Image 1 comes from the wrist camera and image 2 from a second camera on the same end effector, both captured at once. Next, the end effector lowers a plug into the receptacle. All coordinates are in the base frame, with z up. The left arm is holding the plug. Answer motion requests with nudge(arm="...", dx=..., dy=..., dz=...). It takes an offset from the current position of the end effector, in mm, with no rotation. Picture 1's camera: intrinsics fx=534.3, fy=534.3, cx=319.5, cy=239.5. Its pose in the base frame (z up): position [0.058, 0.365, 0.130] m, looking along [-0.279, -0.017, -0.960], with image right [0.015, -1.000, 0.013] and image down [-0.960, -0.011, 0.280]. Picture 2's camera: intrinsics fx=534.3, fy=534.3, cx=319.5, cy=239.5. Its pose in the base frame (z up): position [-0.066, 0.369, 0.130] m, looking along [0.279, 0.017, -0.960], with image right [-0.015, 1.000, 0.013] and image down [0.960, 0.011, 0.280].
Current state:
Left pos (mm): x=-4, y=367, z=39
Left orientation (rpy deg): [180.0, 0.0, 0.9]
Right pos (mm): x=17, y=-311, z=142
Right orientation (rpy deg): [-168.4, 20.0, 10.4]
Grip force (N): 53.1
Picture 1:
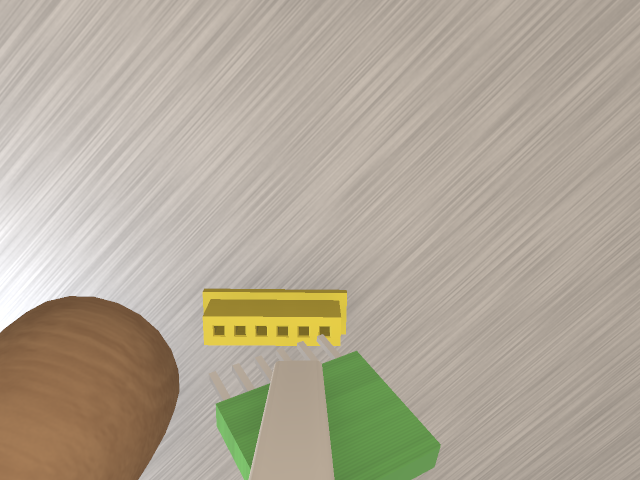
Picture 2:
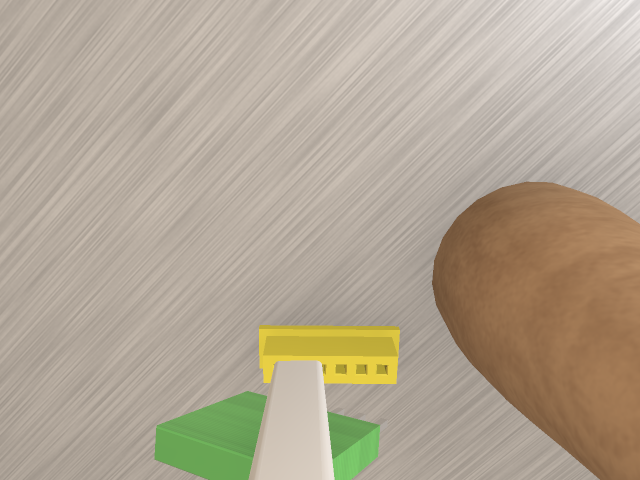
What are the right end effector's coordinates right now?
x=17, y=-311, z=142
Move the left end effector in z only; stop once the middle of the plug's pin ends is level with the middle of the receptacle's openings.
nudge(arm="left", dx=0, dy=0, dz=-14)
